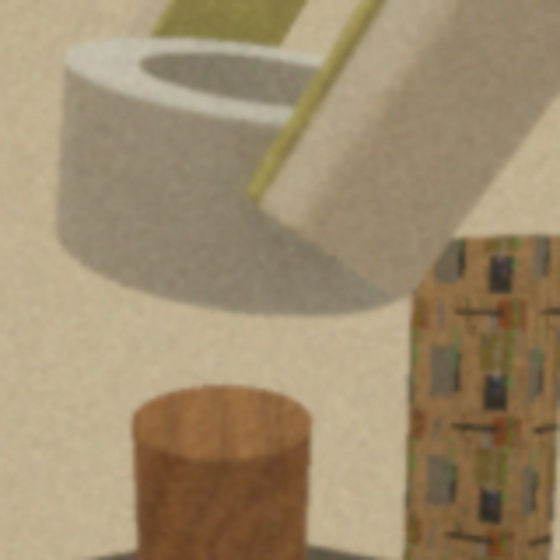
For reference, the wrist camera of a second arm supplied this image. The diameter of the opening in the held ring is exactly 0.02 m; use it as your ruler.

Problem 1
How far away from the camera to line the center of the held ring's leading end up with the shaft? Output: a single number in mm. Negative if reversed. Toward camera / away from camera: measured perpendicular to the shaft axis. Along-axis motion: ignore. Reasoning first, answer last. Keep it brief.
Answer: Leading end at x=238, y=248, shaft at x=221, y=419
Gap along the axis ≈ 17.7 mm
Pushed straight on, it lands at x=236, y=435
Its miss has a component of 15.3 px nearer to the camera
Scale that way ≈ 4.39 px/mm
Offset = 15.3 / 4.39 = 3.5 mm
Answer: +3.5

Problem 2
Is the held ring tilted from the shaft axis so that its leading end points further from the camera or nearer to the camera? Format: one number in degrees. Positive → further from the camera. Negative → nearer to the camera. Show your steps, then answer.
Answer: If it were straight, the held ring would be seen about 74° from end-on
It's seen about 73° from end-on
Its rear end leans 74 - 73 = 1° nearer to the camera, so its leading end points further from the camera
Answer: +1

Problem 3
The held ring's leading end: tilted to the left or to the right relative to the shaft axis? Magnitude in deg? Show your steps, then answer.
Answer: Leading end at x=238, y=248
10 mm back along its center line: x=255, y=129
If it were straight, that would be at x=238, y=127
The difference has a component of 16.3 px to the right
At about 12.22 px/mm, that's 16.3 / 12.22 = 1.3 mm
Its rear end leans asin(1.3 / 10) = 7° that way, so its leading end points to the left
Answer: left, 7°
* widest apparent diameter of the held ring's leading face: 368 px
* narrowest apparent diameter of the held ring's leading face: 115 px
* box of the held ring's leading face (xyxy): [54, 193, 419, 318]
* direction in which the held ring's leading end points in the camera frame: [-0.11, 0.84, 0.53]
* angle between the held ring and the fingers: 29°
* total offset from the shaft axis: 3.8 mm
